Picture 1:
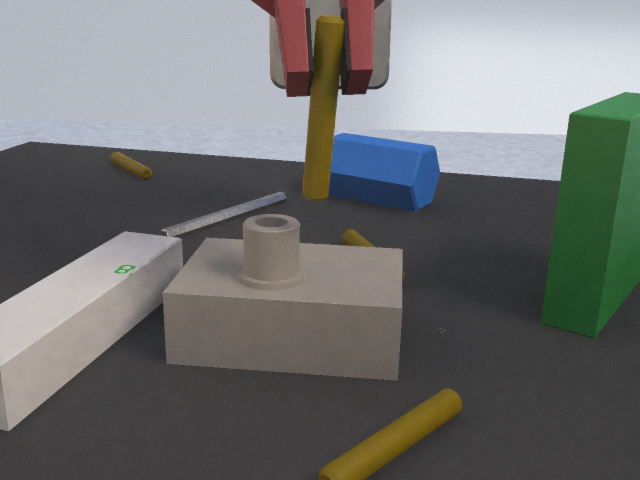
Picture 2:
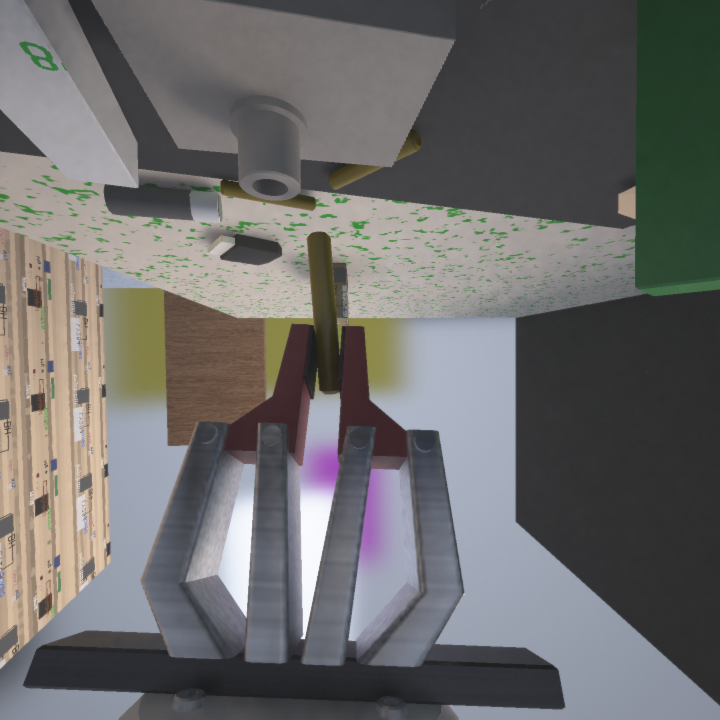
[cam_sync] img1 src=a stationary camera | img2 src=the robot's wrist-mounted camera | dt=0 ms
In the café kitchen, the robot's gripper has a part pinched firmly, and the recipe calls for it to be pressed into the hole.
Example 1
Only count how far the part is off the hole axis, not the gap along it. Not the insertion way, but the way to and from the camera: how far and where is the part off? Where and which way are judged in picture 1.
7.9 mm too close to the camera
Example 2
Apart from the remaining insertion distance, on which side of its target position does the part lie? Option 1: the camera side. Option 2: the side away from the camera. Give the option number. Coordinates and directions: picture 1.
1
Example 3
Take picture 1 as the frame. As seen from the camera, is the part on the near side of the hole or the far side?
near
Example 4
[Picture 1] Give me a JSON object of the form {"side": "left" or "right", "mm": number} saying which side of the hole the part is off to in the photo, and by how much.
{"side": "right", "mm": 11.9}
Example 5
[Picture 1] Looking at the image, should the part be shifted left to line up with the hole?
Yes
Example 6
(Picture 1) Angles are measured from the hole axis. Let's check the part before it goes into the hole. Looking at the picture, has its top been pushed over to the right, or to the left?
Right
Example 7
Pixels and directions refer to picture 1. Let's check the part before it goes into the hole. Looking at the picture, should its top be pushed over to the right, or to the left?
Left
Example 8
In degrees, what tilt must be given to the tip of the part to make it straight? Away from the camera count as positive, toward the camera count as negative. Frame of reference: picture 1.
-4°
